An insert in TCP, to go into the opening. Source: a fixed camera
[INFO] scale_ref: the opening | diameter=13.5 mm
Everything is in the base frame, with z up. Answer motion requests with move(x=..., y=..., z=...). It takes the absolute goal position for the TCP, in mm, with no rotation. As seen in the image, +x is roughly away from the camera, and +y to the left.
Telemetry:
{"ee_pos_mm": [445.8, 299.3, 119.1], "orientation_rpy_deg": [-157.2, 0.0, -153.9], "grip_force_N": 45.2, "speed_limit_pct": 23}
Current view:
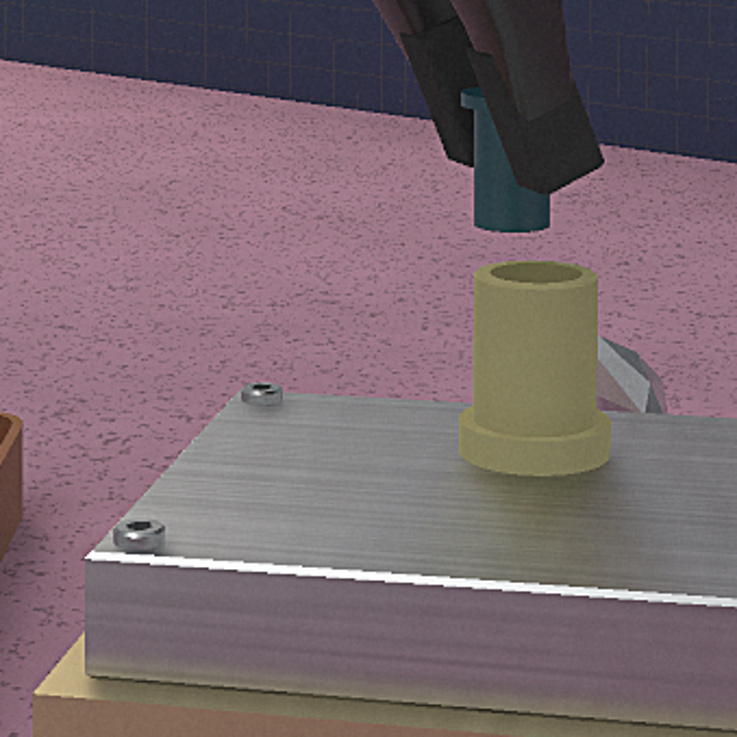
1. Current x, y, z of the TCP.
[445.8, 299.3, 119.1]

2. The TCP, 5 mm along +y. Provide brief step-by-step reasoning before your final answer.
Now at [445.8, 299.3, 119.1]
Move by [0.0, 5.0, 0.0]
x: 445.8 + 0.0 = 445.8
y: 299.3 + 5.0 = 304.3
z: 119.1 + 0.0 = 119.1
Final answer: move(x=445.8, y=304.3, z=119.1)
